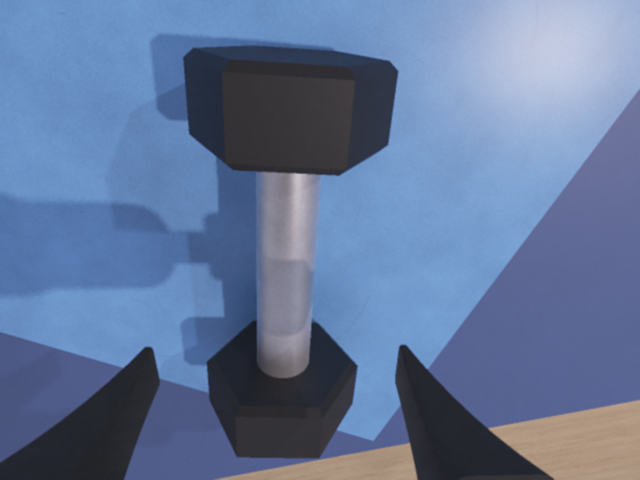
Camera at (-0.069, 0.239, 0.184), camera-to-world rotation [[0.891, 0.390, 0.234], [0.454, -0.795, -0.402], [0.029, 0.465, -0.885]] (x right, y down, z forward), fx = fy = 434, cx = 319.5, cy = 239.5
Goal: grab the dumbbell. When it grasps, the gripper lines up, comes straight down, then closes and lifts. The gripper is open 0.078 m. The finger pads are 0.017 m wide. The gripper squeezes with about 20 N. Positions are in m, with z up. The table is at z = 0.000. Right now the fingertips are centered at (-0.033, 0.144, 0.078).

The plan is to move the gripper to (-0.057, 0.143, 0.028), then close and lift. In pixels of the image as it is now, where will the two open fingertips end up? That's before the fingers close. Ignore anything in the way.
(134, 261) and (323, 260)

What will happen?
It's held firmly, and lifts cleanly.

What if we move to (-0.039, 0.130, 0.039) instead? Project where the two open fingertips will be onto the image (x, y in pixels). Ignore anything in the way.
(159, 315) and (348, 314)

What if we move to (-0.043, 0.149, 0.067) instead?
(140, 324) and (373, 323)

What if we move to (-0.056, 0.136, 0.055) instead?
(106, 315) and (321, 314)

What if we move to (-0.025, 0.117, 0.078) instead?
(154, 425) and (375, 422)

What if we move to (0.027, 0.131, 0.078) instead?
(303, 441) and (512, 438)

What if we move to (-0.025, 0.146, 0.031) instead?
(209, 287) and (393, 286)
